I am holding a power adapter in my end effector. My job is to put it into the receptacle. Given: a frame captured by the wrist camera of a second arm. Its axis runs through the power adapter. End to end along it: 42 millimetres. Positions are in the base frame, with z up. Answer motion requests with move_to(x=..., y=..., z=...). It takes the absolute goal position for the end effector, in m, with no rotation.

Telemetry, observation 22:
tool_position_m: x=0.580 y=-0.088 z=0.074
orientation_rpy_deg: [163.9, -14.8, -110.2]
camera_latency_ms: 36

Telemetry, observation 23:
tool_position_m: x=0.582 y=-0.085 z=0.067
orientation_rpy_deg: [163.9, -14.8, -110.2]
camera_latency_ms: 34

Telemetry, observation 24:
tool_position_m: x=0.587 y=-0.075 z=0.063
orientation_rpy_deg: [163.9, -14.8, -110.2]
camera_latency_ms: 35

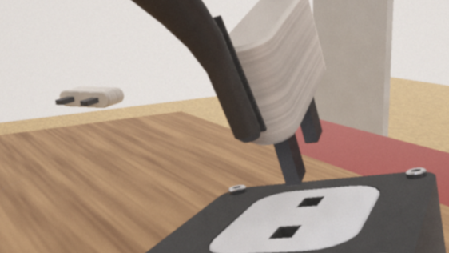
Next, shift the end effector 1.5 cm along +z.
move_to(x=0.587, y=-0.075, z=0.078)
